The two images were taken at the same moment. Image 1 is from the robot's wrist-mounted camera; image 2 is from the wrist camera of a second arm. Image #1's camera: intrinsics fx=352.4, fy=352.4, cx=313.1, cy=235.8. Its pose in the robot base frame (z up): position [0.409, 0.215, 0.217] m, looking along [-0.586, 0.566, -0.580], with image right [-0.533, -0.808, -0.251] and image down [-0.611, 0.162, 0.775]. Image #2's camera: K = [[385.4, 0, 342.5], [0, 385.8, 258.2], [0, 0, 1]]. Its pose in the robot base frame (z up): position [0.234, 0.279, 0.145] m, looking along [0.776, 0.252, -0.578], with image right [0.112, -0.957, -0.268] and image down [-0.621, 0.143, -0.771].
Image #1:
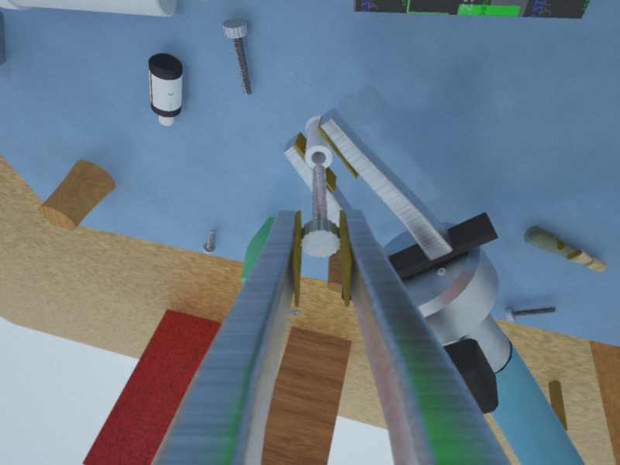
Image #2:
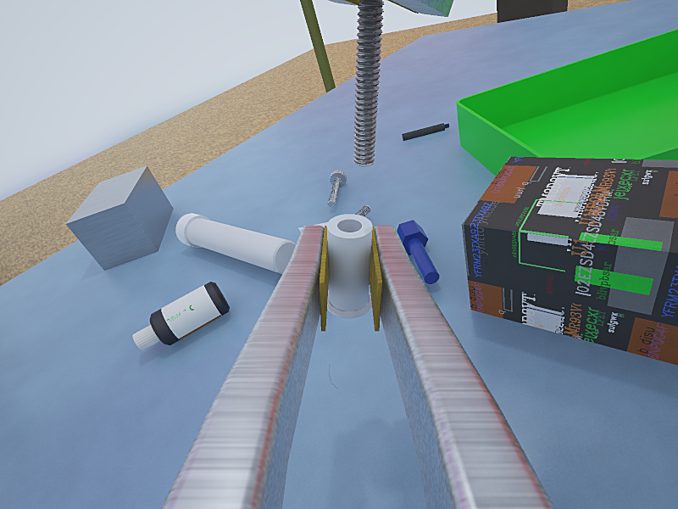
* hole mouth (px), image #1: [318, 158]
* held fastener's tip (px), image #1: [318, 169]
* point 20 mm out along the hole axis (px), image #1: [317, 181]
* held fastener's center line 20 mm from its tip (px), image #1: [319, 198]
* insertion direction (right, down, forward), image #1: [0.04, -0.69, 0.73]
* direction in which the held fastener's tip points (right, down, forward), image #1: [0.00, -0.72, 0.69]
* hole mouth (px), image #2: [349, 225]
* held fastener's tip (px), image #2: [363, 162]
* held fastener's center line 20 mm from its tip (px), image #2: [367, 86]
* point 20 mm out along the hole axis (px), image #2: [350, 162]
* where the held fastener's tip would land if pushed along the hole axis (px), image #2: [361, 219]
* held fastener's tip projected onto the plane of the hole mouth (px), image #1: [320, 148]

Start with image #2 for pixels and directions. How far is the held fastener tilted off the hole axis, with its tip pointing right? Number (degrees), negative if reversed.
-1

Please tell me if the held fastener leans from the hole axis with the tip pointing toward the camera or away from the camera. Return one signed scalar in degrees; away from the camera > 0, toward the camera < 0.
4

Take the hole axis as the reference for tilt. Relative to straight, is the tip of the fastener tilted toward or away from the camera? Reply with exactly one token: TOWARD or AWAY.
AWAY

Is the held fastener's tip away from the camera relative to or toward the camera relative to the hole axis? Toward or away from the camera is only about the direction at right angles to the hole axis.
away

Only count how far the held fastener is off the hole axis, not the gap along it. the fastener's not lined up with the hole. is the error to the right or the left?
to the right

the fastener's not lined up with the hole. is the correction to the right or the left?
to the left
